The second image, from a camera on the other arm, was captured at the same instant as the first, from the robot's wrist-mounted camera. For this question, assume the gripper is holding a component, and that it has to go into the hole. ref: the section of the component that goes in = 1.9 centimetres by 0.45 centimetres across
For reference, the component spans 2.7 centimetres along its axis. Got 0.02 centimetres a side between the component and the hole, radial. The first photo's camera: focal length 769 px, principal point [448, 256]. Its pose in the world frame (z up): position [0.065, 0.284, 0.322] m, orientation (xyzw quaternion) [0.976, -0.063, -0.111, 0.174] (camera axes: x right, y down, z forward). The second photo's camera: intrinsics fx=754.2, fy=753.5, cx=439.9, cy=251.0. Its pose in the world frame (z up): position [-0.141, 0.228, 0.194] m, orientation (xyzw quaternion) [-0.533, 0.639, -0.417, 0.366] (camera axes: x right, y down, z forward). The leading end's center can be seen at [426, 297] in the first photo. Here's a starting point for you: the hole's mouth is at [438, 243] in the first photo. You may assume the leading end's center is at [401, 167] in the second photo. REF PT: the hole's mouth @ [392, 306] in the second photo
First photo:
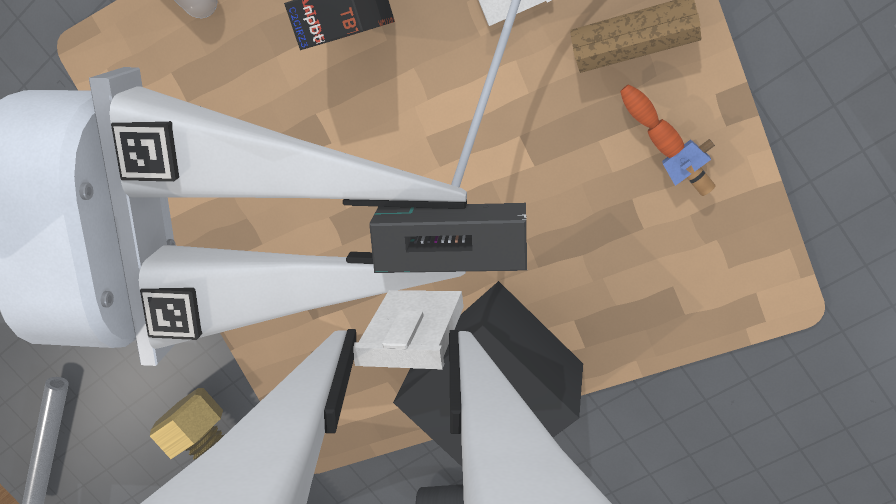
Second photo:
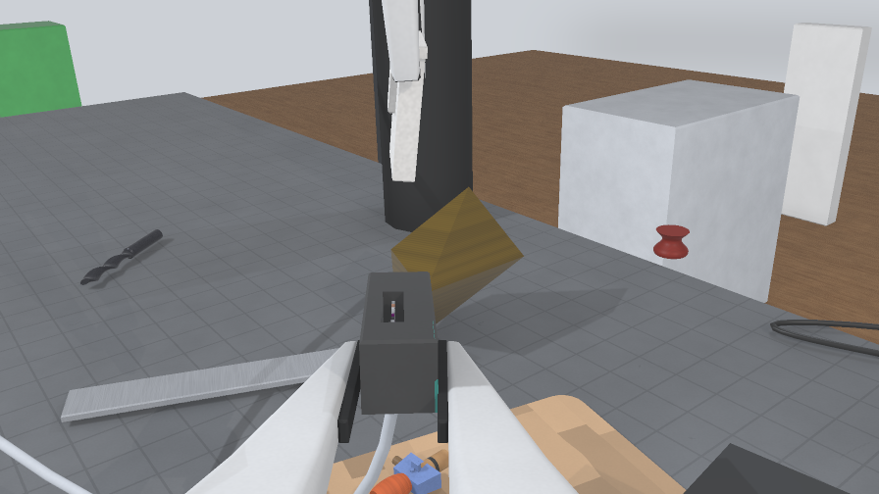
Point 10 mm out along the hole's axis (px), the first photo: [435, 256]
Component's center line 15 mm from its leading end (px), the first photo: [410, 330]
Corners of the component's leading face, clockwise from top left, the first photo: [389, 289], [461, 290], [463, 306], [391, 304]
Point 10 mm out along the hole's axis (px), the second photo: [391, 263]
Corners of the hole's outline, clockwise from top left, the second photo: [382, 291], [403, 291], [404, 321], [380, 322]
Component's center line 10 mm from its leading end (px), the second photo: [405, 120]
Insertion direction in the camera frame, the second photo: [0.00, 0.96, 0.28]
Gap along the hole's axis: 31.2 mm
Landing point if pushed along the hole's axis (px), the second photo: [403, 306]
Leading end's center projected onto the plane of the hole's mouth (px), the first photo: [438, 251]
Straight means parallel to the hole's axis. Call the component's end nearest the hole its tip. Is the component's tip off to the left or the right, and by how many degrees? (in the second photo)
The left, 5°
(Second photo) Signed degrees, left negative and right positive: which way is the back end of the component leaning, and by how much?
+5°
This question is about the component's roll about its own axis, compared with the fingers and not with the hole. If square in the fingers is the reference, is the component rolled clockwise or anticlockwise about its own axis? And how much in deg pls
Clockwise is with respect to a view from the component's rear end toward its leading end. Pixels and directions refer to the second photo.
Anticlockwise, 7 deg
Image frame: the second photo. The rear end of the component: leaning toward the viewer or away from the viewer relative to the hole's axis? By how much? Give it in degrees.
Toward, 8 deg
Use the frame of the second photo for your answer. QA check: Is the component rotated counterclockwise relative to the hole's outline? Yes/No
Yes
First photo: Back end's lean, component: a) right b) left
b
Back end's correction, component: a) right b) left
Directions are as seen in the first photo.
a
